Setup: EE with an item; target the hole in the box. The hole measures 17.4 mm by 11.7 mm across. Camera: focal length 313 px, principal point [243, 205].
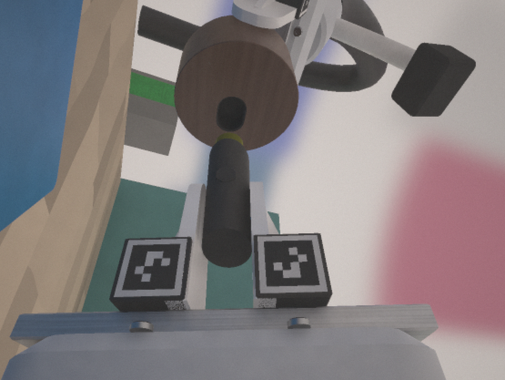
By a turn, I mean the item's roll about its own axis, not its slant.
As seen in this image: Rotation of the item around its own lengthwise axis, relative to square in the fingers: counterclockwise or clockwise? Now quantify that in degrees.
0°

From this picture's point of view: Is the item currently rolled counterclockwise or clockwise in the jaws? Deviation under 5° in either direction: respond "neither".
neither

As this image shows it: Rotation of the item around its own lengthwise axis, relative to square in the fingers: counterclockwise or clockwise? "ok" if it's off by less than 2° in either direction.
ok
